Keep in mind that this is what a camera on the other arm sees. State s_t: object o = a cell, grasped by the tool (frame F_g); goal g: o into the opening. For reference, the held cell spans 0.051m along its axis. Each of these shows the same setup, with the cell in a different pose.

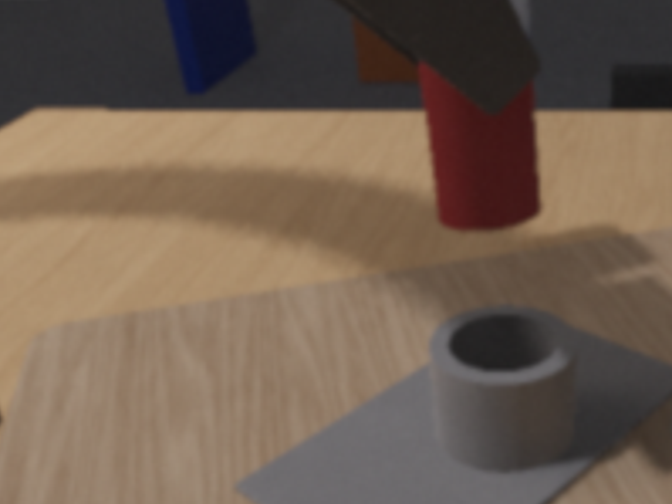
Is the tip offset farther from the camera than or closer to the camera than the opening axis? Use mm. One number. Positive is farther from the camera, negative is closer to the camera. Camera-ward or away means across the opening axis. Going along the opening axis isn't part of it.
13.8
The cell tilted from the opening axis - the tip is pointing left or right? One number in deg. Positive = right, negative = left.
3
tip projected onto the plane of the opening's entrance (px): (493, 315)
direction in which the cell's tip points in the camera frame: [0.11, 0.85, 0.51]

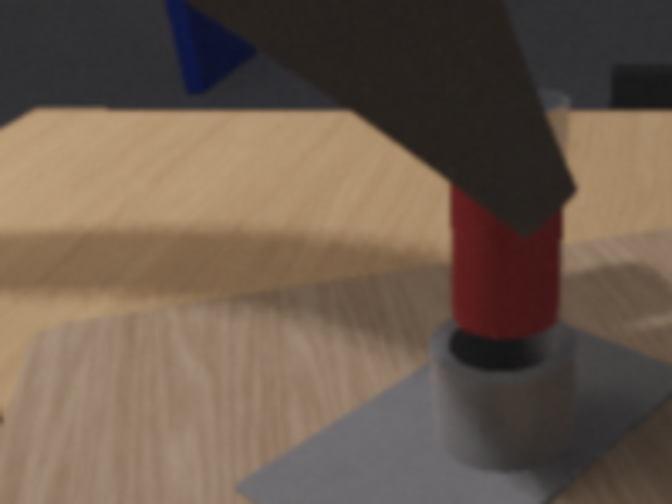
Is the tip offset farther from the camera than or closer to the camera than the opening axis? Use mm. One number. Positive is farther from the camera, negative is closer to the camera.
-7.6
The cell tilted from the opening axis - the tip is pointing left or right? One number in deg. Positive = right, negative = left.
-2
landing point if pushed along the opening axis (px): (506, 357)
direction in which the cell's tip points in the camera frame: [0.01, 0.85, 0.53]

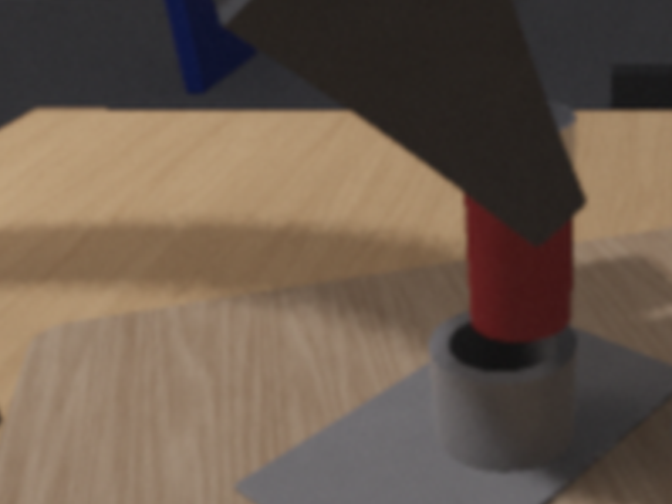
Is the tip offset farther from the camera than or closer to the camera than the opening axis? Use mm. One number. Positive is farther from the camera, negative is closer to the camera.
1.6
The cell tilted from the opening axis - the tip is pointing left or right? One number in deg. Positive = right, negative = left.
1
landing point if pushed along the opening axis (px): (521, 338)
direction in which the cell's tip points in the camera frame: [0.06, 0.80, 0.60]

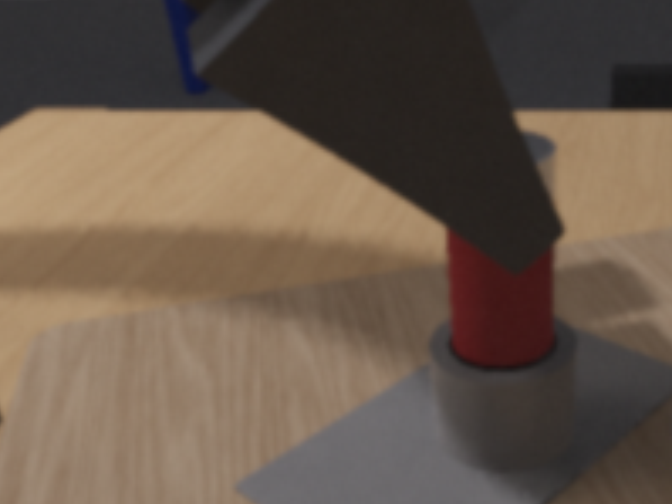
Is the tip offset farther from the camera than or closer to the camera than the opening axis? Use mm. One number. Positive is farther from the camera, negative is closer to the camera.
0.0
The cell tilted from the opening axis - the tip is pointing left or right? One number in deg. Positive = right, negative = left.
0
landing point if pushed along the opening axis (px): (502, 341)
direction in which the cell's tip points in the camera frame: [0.05, 0.80, 0.60]

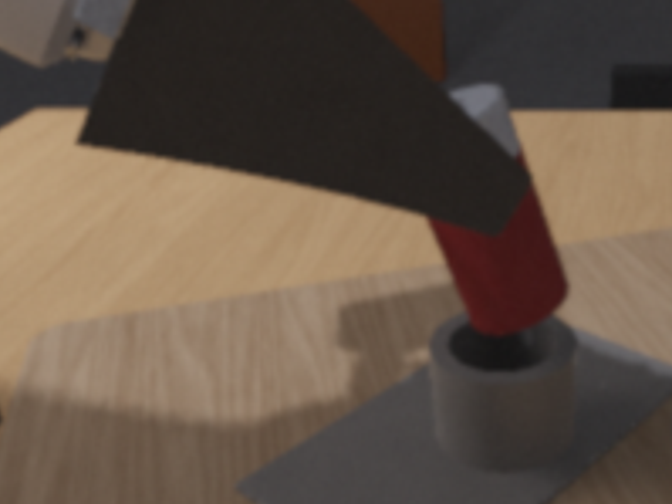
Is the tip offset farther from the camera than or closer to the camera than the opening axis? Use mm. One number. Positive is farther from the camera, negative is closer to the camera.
-1.5
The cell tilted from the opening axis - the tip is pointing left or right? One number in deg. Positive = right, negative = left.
18
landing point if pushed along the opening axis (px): (520, 344)
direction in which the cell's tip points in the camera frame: [0.36, 0.73, 0.58]

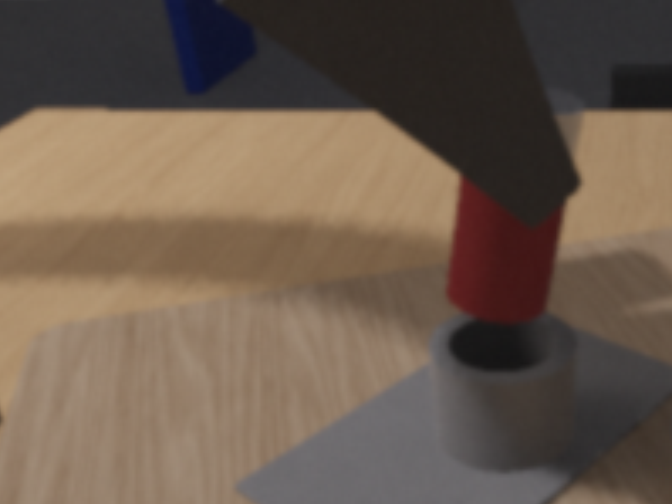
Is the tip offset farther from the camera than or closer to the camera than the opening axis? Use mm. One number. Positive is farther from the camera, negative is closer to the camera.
4.0
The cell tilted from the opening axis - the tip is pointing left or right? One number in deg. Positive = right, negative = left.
-10
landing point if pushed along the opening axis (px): (497, 334)
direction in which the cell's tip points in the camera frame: [-0.12, 0.82, 0.56]

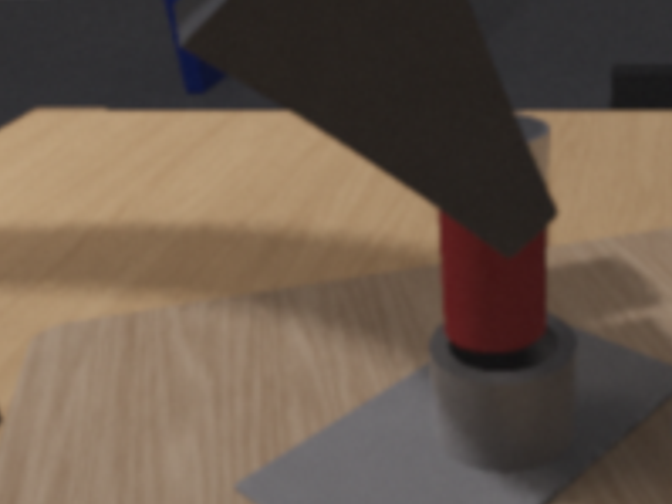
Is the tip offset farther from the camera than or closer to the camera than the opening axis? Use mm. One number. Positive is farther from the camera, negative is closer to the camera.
-0.6
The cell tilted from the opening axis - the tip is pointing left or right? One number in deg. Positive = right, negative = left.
-1
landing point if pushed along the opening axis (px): (495, 343)
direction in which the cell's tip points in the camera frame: [0.04, 0.82, 0.57]
